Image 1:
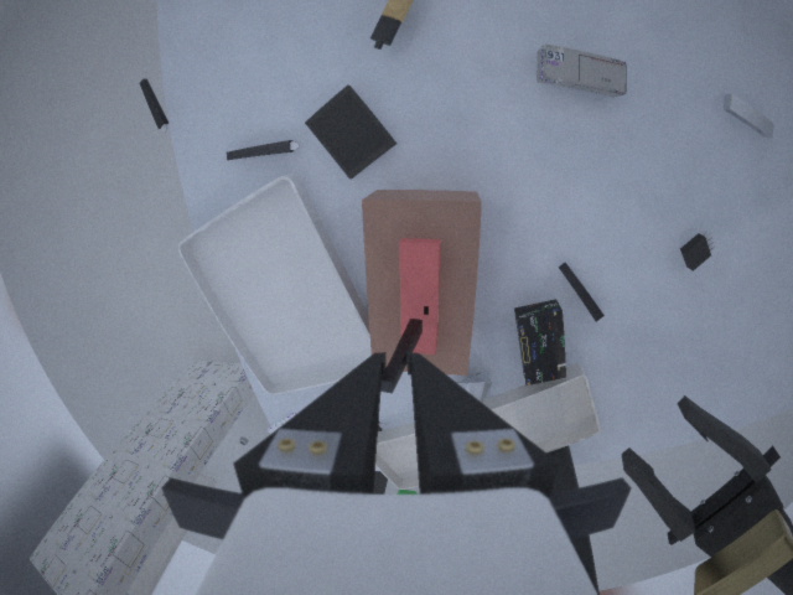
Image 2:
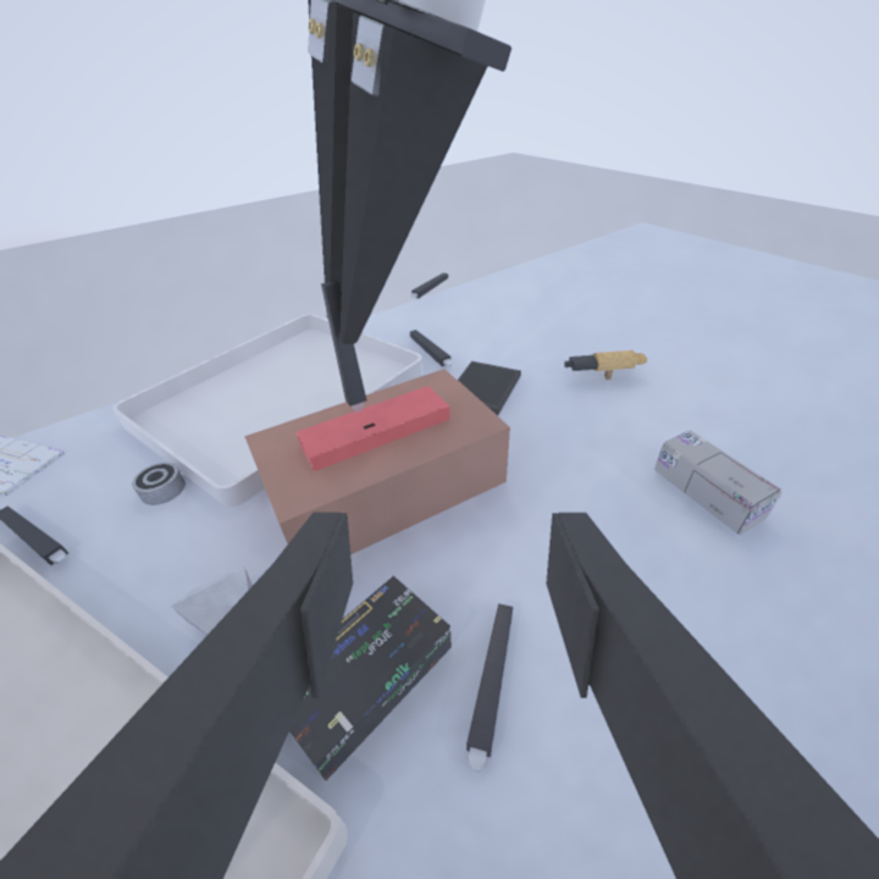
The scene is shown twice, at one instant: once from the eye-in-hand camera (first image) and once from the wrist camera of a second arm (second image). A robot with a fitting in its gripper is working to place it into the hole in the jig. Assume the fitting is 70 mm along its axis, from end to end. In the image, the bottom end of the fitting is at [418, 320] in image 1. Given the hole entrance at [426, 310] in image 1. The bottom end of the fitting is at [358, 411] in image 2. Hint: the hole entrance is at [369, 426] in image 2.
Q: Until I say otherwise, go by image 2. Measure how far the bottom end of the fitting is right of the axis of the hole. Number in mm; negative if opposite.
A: -4.3

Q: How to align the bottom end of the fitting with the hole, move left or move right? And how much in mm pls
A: Right, 4.3 mm
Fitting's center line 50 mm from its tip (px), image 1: [397, 364]

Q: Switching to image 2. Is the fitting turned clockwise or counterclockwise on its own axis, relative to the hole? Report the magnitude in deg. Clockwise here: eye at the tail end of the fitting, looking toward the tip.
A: Unclear from this view: somewhere between 23° clockwise and 8° counterclockwise. A closer look or another angle would help.

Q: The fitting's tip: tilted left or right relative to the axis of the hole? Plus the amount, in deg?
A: Right, 1°
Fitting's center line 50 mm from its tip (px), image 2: [339, 323]
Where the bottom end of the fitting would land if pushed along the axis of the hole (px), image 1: [419, 314]
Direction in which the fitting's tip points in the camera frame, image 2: [0.08, 0.83, 0.56]
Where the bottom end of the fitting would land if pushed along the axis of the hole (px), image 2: [361, 423]
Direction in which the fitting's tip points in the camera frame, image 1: [0.28, -0.42, 0.86]
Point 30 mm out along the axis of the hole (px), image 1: [422, 333]

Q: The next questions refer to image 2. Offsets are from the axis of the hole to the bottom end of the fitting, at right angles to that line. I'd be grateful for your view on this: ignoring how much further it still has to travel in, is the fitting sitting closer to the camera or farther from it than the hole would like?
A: farther

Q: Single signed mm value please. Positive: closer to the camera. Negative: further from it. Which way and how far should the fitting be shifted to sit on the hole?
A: 3.3
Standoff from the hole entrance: 9.0 mm

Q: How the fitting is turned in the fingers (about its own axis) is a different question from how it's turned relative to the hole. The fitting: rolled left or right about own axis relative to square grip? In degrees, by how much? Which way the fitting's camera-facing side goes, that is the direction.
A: Unclear from this view: somewhere between 24° left and 7° right. A closer look or another angle would help.
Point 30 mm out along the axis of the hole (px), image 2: [361, 381]

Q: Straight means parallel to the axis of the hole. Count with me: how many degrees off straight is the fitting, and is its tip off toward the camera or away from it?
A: 7 degrees, toward the camera.

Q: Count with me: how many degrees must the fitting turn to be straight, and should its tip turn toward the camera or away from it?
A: 7 degrees, away from the camera.

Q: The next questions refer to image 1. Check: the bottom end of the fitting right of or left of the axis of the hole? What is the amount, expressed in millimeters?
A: Left, 3.9 mm

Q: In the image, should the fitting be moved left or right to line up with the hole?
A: Right

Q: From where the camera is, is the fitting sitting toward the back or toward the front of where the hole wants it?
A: back

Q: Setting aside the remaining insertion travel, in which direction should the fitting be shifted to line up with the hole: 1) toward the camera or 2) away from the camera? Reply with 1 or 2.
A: 1
